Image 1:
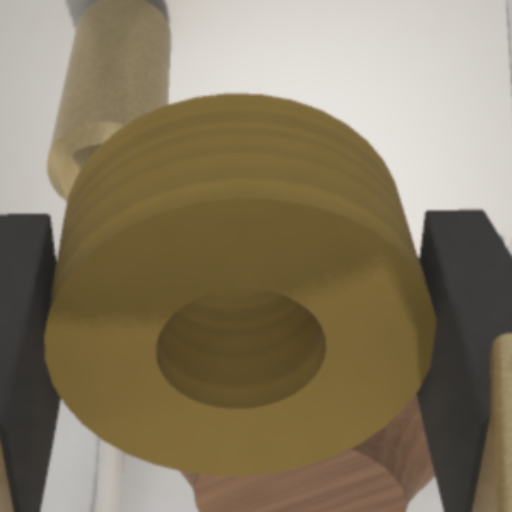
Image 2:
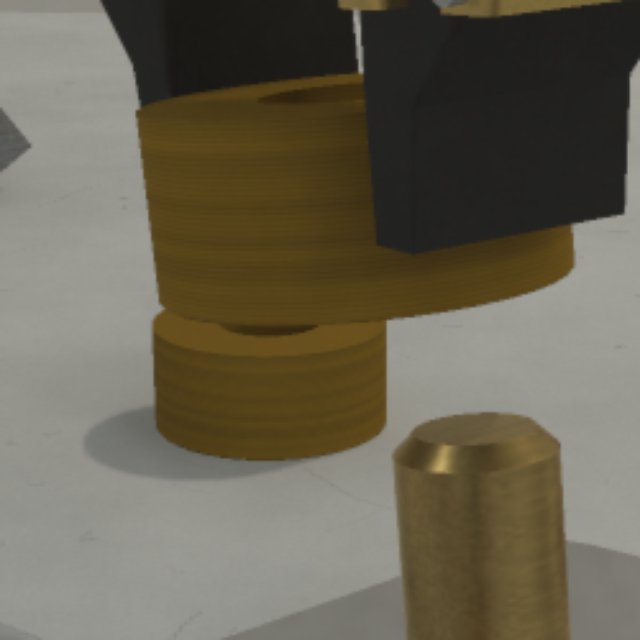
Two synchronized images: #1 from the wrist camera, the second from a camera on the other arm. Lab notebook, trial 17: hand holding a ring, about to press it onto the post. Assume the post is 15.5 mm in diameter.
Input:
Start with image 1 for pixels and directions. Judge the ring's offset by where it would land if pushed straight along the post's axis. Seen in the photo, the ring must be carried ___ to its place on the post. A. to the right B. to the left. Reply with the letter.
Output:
B
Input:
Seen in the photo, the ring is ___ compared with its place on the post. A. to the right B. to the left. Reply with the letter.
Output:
A
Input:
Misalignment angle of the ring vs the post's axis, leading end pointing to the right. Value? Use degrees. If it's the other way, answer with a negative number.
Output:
-1
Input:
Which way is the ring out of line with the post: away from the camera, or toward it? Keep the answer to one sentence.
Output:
It is out of line toward the camera.
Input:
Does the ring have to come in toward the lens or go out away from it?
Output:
out
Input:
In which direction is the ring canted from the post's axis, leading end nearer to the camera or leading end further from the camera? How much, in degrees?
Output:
1 degree further
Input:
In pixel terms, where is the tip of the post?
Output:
[104, 179]
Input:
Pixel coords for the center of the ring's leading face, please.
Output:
[233, 233]
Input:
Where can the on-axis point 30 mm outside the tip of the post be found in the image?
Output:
[80, 364]
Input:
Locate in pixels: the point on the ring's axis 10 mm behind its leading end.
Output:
[237, 294]
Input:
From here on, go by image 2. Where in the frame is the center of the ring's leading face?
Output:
[368, 281]
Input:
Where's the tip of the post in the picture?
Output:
[474, 428]
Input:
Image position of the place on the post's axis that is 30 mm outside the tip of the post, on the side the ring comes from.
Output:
[453, 99]
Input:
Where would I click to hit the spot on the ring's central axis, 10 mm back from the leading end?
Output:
[358, 177]
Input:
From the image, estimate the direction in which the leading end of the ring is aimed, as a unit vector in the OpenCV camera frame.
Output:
[0.08, 0.96, 0.25]
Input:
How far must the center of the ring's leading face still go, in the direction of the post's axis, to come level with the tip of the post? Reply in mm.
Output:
11.8 mm
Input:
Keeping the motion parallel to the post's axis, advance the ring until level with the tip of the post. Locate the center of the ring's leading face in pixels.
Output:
[377, 399]
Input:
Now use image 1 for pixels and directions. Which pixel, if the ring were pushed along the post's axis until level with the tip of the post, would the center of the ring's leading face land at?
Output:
[230, 171]
